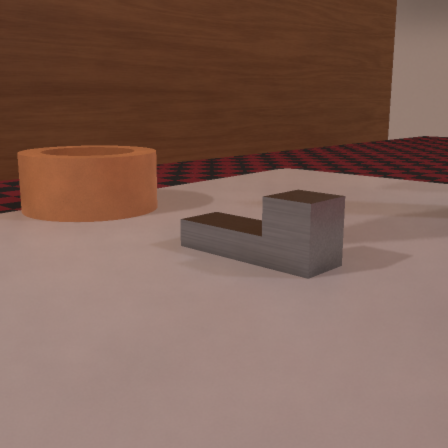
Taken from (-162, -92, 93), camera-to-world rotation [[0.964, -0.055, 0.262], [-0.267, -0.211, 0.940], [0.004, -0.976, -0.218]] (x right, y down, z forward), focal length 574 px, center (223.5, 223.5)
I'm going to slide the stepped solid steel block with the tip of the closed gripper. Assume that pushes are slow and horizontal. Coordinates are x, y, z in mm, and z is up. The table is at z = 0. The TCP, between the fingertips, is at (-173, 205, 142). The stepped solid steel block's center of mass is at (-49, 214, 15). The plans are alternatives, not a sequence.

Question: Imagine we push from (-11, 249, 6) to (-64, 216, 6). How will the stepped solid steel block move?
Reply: It slides, and turns counterclockwise by about 35° (seen from above).

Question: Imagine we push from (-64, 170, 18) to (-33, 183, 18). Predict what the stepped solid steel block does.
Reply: It slides, and turns counterclockwise by about 30° (seen from above).

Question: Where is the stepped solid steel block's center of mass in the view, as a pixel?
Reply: (269, 234)

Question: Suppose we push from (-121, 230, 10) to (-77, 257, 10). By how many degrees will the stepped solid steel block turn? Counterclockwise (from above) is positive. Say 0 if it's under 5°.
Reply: -21

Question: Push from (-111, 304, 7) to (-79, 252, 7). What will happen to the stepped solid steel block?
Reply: It slides along with almost no turn.
